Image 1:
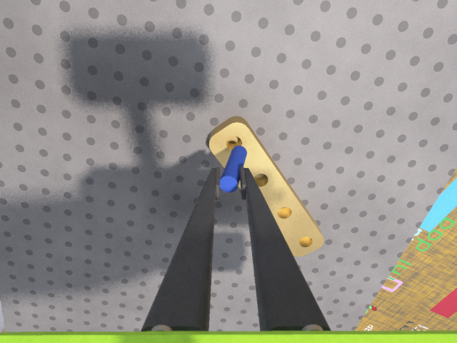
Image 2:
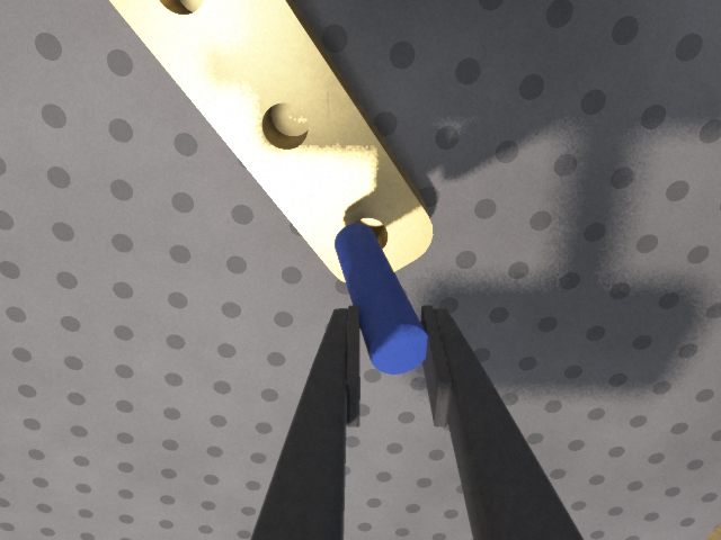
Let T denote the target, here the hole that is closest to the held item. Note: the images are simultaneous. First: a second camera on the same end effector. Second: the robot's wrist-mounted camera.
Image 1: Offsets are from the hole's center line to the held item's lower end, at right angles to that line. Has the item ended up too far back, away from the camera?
Yes
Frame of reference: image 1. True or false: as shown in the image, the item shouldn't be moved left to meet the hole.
False
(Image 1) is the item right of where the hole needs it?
yes
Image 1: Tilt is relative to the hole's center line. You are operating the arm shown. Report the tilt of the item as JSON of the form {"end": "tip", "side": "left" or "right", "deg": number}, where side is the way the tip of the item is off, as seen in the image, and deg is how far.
{"end": "tip", "side": "right", "deg": 10}
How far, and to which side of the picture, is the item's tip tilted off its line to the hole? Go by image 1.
10° to the right
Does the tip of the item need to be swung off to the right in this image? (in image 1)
No.
